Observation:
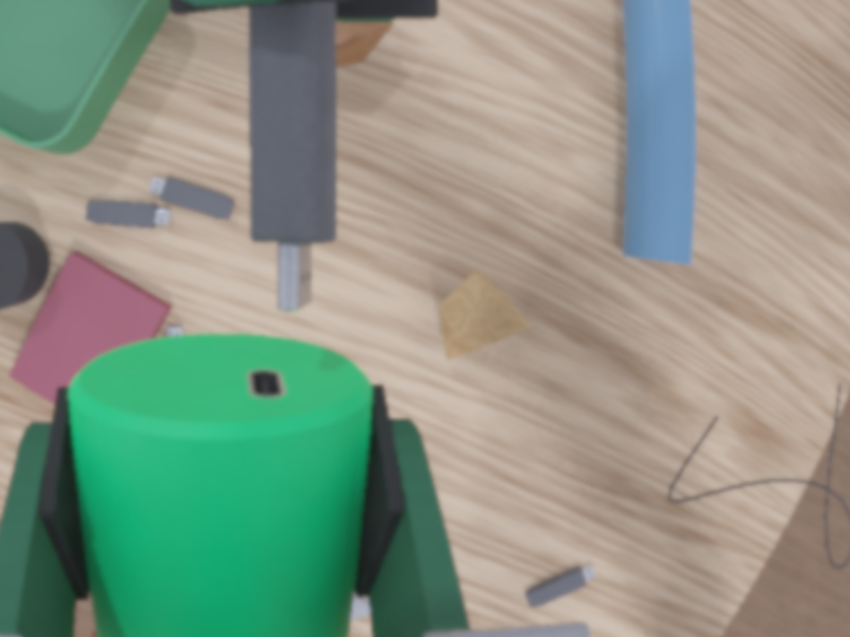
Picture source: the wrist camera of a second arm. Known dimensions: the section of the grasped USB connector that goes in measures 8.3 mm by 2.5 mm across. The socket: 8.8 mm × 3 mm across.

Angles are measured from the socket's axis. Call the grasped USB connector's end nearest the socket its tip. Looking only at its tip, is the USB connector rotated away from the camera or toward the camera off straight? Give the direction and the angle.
Toward the camera, 7°
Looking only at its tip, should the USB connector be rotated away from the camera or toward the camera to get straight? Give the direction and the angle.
Away from the camera, 7°
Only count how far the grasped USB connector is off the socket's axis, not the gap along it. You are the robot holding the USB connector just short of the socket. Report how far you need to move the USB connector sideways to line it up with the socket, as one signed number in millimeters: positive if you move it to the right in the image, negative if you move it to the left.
-3.0 mm
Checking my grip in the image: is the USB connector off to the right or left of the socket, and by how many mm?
Right, 3.0 mm
